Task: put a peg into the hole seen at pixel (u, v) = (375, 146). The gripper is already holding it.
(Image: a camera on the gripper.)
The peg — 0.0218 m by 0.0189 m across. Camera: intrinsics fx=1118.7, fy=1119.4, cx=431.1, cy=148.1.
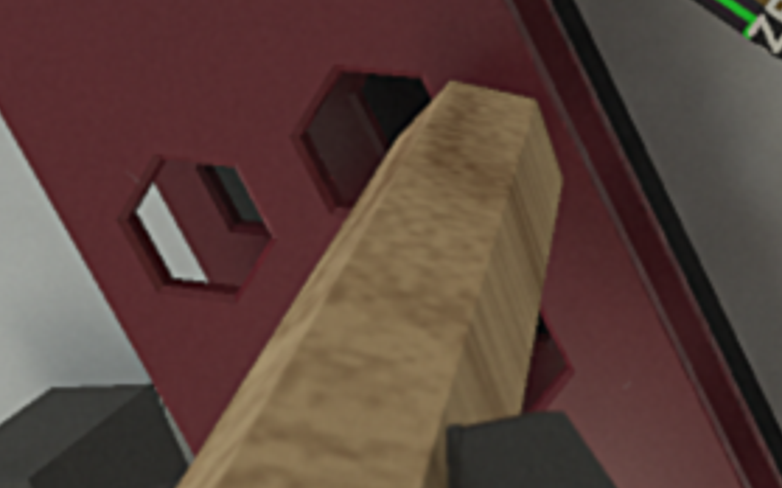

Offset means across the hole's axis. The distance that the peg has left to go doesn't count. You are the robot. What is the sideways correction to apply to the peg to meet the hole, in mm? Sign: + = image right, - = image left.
-17 mm
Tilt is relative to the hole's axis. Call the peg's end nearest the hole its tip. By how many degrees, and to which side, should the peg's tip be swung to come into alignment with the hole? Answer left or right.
3 degrees, right
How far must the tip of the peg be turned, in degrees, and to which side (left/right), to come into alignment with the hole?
3 degrees, right
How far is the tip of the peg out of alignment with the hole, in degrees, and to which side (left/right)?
3 degrees, left
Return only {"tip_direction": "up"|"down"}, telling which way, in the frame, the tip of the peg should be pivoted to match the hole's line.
{"tip_direction": "down"}
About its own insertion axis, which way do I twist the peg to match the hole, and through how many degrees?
Counterclockwise, through 9 degrees.
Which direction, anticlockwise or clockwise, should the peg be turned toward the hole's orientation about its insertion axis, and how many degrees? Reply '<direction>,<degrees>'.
anticlockwise,9
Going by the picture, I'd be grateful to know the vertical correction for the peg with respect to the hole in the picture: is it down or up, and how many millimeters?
Down, 2 mm
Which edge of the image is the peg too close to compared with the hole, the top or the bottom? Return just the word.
top
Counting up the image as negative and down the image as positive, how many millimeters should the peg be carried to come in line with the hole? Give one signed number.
+2 mm
